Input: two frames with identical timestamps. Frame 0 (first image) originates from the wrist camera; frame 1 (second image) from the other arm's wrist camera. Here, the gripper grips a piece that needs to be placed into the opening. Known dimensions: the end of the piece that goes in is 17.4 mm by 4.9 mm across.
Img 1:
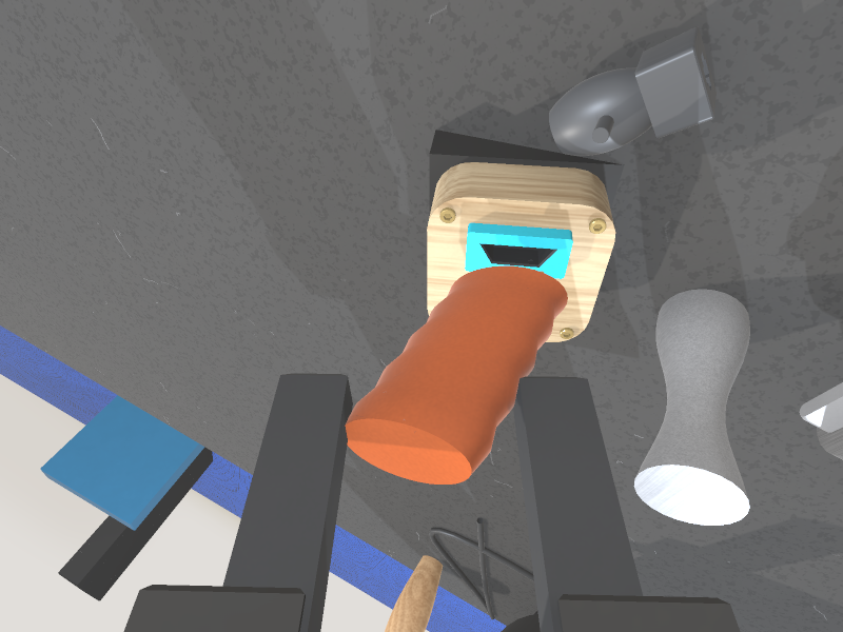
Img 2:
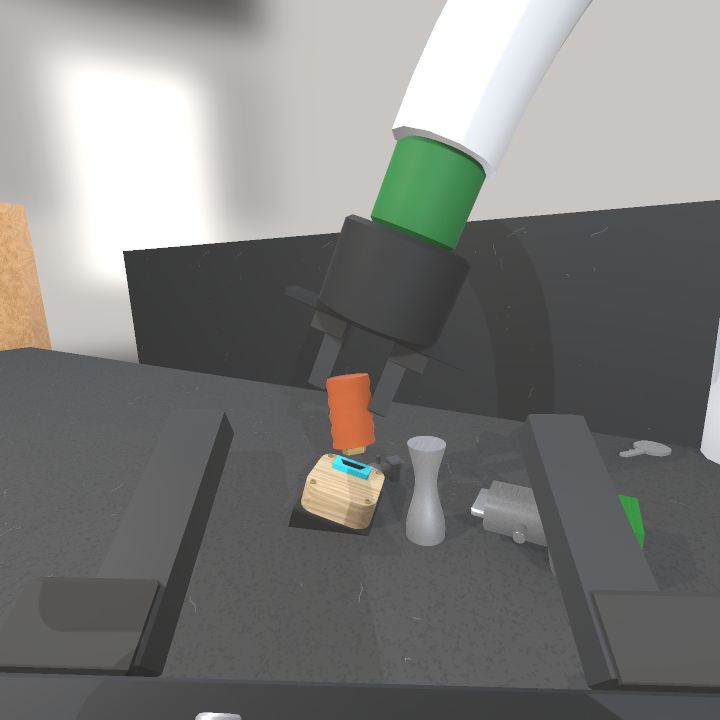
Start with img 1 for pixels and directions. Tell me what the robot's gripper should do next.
Swing the piece's rear end 20.5° to the right and 5.5° away from the viewer, pivoting on its tip. Roll it 26.8° clockwise, as seen from its rear end. Then slide it straight in.
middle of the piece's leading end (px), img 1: (514, 282)
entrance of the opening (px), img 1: (516, 256)
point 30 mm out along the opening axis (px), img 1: (516, 340)
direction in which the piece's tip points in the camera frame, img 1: [0.48, -0.59, 0.65]
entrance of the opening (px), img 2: (352, 465)
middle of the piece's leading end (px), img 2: (355, 452)
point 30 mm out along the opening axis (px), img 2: (363, 427)
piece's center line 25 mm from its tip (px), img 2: (351, 419)
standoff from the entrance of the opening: 10 mm
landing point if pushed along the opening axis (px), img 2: (352, 465)
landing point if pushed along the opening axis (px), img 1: (515, 257)
